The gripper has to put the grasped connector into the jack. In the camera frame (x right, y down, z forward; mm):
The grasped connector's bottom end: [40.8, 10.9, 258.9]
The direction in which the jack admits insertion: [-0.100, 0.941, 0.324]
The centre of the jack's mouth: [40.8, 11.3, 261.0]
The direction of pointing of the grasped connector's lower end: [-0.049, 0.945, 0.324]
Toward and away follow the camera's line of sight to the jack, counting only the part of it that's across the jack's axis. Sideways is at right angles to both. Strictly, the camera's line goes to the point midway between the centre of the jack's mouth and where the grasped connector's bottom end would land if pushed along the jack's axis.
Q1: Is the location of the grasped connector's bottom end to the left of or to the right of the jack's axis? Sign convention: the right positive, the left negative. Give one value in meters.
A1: 0.0002
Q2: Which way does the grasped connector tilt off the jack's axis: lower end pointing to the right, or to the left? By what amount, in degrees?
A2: Right, 3°
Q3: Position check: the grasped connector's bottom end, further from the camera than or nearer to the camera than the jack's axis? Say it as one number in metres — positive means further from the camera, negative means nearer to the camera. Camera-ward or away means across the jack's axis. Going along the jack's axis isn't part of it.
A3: -0.0018
